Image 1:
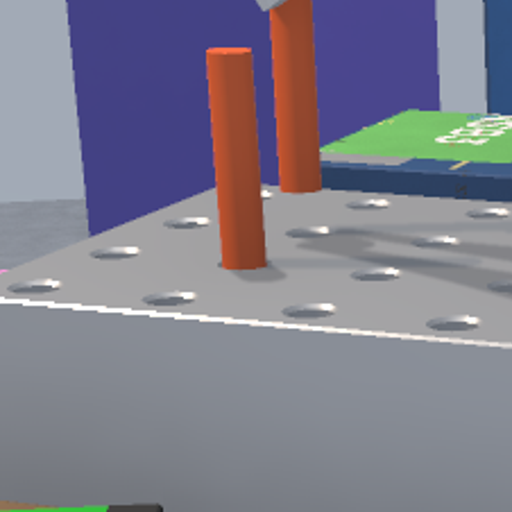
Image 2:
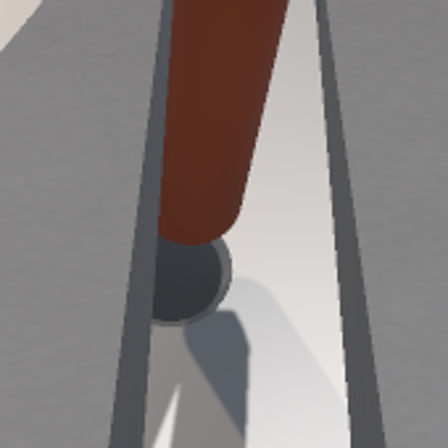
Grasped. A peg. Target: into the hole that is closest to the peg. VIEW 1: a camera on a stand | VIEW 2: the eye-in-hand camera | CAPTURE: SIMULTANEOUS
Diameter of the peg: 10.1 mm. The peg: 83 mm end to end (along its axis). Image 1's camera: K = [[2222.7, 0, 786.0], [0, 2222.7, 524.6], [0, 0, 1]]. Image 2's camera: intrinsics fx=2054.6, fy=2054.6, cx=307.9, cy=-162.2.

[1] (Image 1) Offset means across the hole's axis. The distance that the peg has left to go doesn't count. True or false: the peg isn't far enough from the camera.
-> False
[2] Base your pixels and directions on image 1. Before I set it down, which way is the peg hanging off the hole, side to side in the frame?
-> Left
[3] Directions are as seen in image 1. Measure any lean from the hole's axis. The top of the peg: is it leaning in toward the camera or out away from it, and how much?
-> Out away from the camera, 3 degrees
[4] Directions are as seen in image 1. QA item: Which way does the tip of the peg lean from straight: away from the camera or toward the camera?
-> The tip leans 3° toward the camera.
